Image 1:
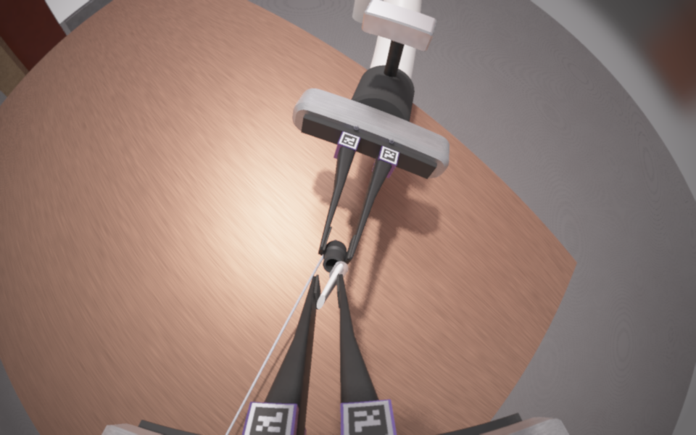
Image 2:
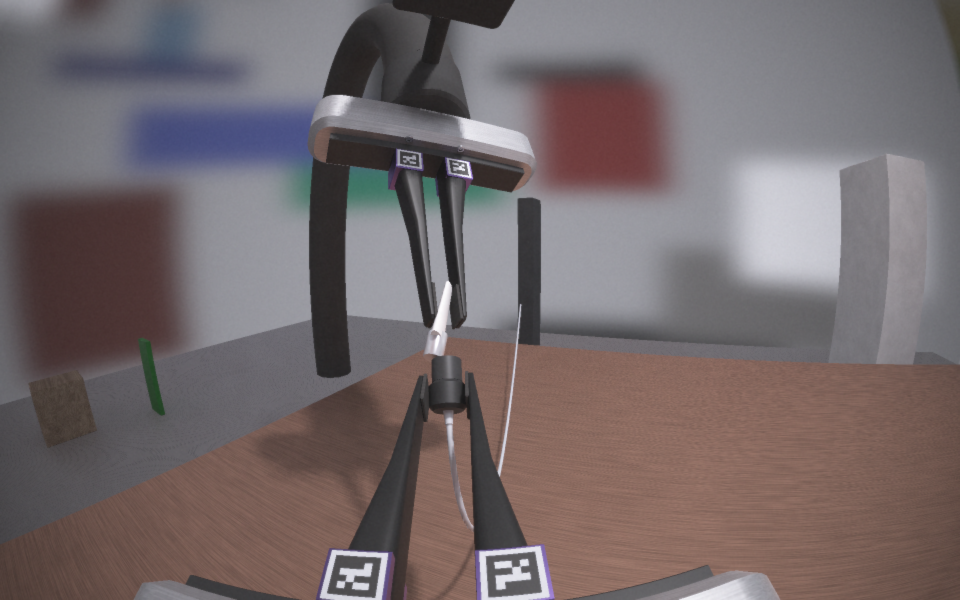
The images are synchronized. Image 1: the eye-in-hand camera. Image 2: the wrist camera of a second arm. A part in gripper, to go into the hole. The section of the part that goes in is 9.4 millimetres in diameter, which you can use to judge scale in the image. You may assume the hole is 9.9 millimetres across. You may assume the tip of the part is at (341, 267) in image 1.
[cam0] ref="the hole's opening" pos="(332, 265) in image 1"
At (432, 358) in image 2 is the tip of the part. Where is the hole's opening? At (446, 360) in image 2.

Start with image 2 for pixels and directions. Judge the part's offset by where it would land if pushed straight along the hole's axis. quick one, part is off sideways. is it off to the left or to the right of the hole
to the left
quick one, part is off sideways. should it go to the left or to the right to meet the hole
to the right
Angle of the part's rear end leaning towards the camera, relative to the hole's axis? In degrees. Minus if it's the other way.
-4
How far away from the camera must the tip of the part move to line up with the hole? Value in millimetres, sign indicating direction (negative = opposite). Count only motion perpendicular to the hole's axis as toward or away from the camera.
+0.8
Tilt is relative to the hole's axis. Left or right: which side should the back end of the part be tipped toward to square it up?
Left
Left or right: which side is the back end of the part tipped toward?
Right
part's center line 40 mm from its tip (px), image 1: (321, 301)
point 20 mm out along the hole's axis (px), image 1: (329, 280)
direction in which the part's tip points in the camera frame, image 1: [0.28, -0.34, 0.90]
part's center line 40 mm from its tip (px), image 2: (448, 288)
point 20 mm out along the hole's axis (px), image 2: (445, 322)
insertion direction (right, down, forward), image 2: [0.07, 0.86, -0.50]
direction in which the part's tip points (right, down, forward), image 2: [-0.14, 0.81, -0.57]
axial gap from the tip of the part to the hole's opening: 1.2 mm
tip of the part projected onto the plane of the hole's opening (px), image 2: (432, 360)
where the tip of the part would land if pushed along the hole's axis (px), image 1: (341, 266)
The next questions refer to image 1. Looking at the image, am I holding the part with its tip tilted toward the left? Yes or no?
No
